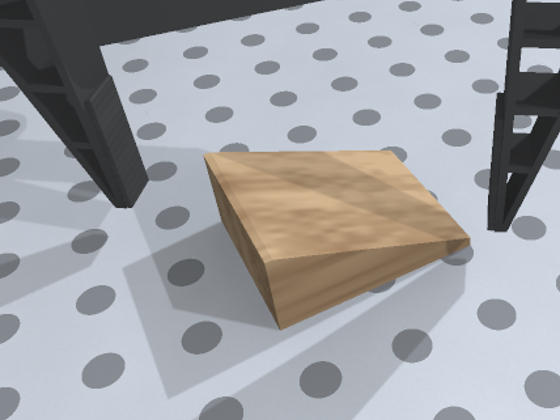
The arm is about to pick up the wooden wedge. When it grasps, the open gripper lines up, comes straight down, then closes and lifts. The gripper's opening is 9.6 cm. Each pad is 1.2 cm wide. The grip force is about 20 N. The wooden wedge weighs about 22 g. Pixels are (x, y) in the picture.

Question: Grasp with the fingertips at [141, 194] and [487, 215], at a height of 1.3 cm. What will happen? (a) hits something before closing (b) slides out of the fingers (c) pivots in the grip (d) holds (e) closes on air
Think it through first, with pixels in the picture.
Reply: Way in: clear.
The fingers overlap it by 1.2 cm from their tips.
They meet a corner or a slope.
That's too steep for friction to hold.
Answer: b
